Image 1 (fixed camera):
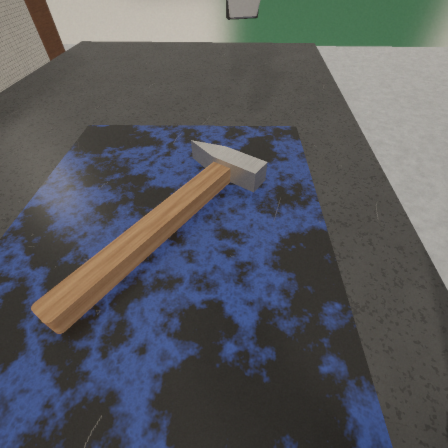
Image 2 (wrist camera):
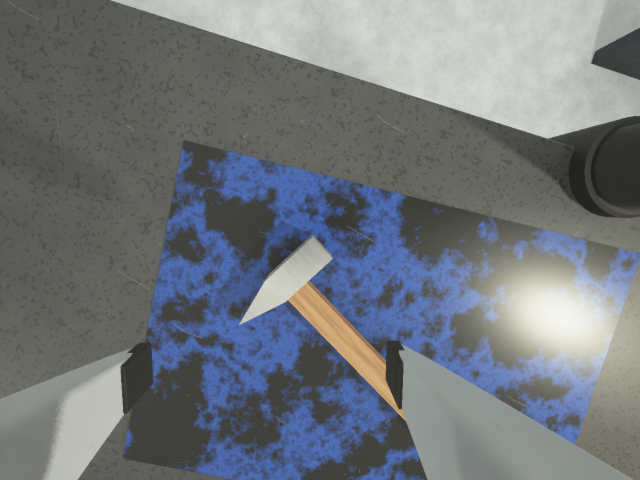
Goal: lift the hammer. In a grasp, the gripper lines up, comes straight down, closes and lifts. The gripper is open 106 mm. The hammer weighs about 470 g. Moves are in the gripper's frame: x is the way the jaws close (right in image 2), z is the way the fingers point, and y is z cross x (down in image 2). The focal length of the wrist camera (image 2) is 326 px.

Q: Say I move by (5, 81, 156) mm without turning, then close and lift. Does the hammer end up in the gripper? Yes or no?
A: No

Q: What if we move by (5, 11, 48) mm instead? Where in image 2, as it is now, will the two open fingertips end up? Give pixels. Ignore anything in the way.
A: (199, 341) and (374, 339)

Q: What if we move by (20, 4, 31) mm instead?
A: (216, 342) and (408, 341)

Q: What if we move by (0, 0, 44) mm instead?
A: (188, 326) and (368, 325)

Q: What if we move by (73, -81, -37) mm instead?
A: (317, 176) and (639, 179)

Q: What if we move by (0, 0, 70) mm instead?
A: (202, 311) and (361, 310)

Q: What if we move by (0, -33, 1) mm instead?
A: (149, 291) and (387, 290)

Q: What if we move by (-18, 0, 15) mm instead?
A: (130, 348) and (343, 346)
